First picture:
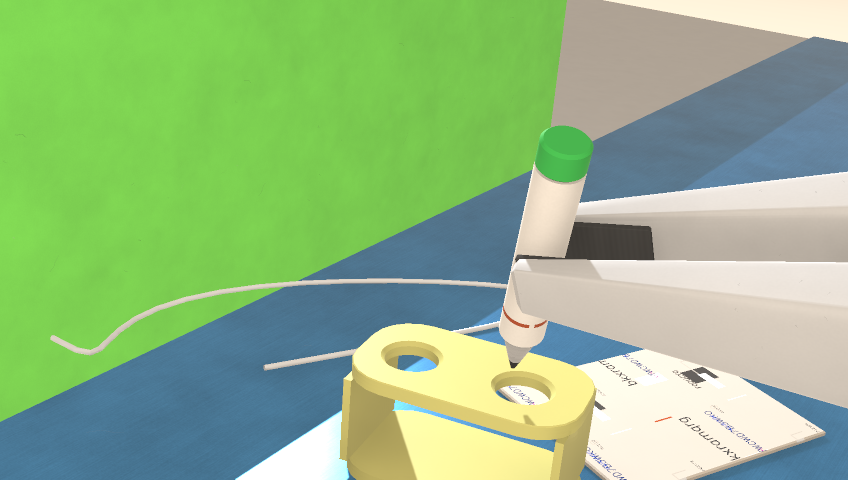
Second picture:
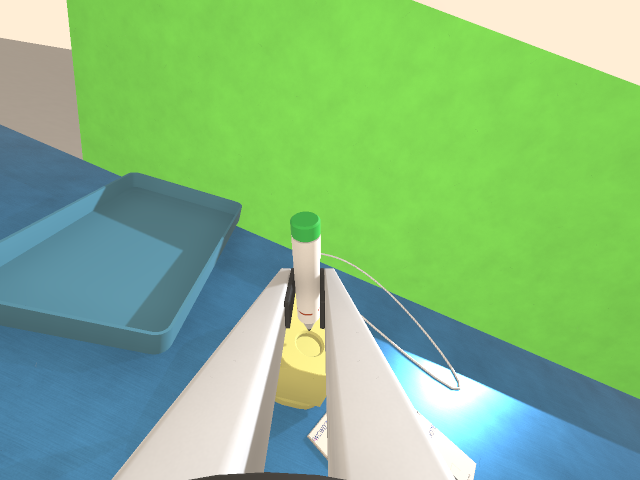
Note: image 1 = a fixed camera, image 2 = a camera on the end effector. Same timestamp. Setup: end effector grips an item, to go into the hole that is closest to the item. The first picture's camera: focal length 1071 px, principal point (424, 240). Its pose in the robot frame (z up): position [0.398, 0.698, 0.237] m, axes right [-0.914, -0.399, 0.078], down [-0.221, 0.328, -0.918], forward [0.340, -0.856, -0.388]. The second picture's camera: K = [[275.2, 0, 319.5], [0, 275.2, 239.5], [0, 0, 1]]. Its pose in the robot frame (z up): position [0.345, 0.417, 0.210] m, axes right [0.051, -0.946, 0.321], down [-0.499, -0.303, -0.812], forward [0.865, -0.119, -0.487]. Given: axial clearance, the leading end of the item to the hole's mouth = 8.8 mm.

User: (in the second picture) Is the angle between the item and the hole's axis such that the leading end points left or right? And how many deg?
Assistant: Right, 15°
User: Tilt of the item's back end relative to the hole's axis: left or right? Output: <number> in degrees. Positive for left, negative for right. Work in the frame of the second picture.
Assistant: 15
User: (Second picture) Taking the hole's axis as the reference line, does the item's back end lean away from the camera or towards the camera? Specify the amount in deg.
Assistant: Towards, 14°
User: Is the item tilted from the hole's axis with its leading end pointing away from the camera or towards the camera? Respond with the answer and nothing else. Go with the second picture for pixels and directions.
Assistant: Away
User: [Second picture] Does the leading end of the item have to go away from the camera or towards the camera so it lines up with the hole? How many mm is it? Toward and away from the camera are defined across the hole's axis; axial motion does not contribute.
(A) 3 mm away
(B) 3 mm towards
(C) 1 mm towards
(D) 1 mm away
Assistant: B
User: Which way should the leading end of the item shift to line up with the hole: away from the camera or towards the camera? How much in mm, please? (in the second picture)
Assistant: Towards, 3 mm
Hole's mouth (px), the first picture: (523, 387)
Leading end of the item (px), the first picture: (512, 366)
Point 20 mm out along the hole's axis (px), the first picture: (530, 337)
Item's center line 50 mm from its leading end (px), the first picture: (537, 265)
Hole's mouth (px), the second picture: (309, 343)
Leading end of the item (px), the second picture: (309, 330)
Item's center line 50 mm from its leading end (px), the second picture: (307, 284)
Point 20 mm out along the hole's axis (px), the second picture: (318, 325)
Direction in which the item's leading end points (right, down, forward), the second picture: [0.00, 0.77, 0.63]
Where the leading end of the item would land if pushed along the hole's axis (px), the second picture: (305, 337)
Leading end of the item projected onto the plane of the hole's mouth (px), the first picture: (510, 388)
